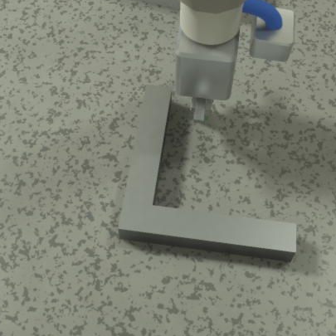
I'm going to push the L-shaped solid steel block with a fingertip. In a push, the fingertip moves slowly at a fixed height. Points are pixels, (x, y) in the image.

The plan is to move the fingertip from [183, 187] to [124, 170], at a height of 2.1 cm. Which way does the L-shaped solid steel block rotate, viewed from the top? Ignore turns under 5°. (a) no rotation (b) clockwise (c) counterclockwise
a

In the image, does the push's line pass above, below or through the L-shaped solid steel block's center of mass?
Through it
